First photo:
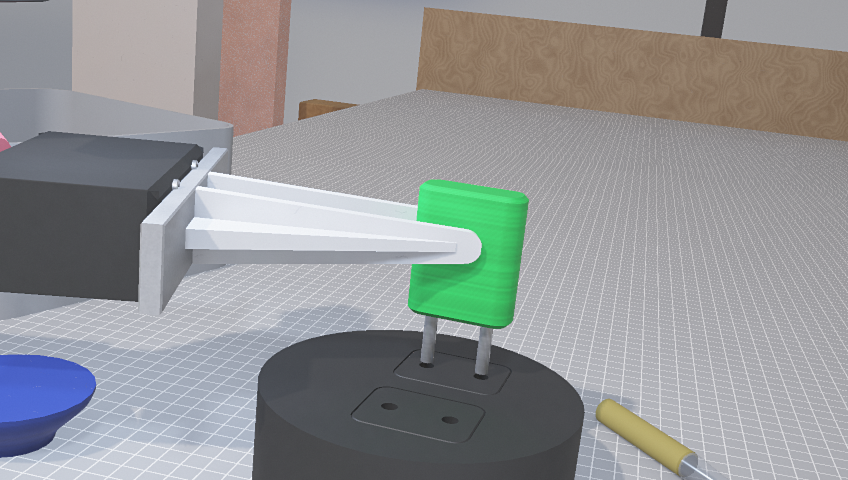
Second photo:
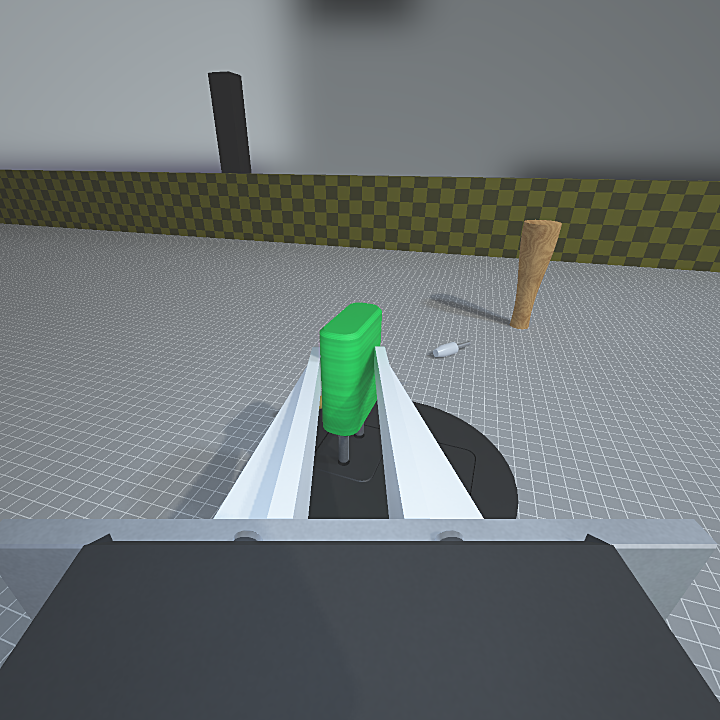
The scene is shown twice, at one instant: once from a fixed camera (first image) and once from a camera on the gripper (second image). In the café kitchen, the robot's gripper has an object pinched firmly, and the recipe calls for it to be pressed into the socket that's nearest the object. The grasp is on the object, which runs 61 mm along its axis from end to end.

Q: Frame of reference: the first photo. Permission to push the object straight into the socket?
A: Yes. It's lined up and straight, so guide it straight in.
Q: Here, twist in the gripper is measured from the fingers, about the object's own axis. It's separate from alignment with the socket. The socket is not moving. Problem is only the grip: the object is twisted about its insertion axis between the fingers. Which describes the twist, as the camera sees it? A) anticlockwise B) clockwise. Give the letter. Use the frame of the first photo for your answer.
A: B
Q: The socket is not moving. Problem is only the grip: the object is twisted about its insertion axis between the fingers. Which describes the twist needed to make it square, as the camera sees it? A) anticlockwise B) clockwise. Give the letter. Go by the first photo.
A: A
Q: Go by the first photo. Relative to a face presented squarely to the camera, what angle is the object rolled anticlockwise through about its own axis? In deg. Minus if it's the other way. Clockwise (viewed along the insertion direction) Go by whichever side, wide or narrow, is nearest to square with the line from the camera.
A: -13.1
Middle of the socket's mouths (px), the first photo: [453, 371]
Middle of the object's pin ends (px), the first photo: [453, 367]
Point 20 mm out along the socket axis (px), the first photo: [460, 314]
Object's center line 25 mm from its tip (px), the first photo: [462, 296]
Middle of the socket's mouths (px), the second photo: [351, 447]
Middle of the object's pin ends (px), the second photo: [351, 446]
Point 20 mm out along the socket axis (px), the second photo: [352, 411]
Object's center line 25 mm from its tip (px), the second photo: [352, 399]
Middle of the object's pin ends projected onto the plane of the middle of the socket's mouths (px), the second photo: [351, 447]
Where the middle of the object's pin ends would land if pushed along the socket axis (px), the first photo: [453, 370]
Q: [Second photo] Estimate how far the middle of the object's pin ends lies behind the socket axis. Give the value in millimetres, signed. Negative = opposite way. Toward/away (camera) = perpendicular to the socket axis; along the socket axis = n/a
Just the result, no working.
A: -0.1
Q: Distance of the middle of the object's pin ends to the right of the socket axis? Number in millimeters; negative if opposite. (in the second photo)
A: 0.0
